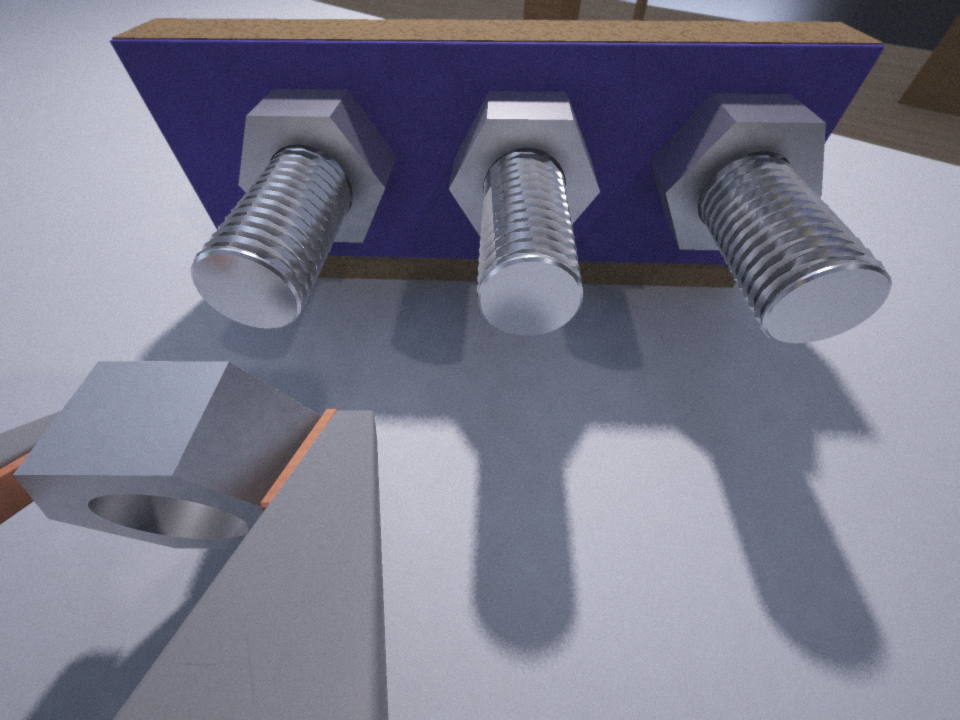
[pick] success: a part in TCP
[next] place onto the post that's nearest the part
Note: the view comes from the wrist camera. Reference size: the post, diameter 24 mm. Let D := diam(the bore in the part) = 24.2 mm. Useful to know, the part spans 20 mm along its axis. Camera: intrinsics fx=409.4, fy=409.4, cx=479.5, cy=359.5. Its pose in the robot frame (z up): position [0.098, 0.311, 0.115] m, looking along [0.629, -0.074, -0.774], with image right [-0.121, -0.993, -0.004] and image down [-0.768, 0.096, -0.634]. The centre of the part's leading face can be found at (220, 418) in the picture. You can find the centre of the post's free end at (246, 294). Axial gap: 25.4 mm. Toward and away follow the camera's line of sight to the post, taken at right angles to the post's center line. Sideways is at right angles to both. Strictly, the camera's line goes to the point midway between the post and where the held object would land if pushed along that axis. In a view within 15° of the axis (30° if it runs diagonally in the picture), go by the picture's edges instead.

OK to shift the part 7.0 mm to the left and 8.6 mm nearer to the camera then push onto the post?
Yes. It's already straight, so go ahead.
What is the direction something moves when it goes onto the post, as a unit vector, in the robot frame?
[0.99, -0.16, 0.00]
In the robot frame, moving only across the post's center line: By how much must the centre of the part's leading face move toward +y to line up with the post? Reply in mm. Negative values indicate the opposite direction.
-0.1
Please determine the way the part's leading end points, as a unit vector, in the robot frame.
[0.99, -0.13, 0.01]
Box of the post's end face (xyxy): [192, 254, 297, 328]
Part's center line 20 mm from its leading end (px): (175, 517)
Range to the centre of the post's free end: 10.7 cm
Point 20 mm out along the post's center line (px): (205, 364)
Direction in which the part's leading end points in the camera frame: [0.01, -0.78, 0.63]
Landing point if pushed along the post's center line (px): (266, 329)
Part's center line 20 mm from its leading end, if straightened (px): (170, 516)
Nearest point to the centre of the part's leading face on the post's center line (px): (191, 386)
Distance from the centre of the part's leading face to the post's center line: 11.2 mm
